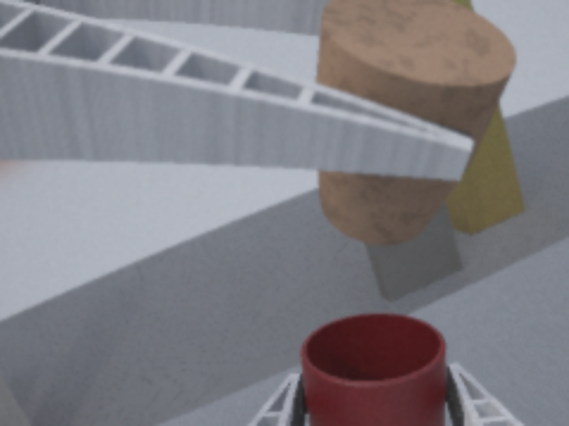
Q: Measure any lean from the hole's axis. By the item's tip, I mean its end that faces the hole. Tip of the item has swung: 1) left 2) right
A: 1
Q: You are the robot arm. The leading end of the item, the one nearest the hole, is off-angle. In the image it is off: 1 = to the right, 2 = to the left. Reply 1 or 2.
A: 2
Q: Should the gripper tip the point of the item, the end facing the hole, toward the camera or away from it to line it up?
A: Toward the camera
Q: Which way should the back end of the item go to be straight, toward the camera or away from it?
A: Away from the camera, by 29.4°.
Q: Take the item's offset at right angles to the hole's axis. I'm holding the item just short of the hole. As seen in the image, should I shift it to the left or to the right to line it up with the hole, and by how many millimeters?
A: To the left, 2.2 mm
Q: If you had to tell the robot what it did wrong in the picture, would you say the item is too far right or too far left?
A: I'd say it's too far right.
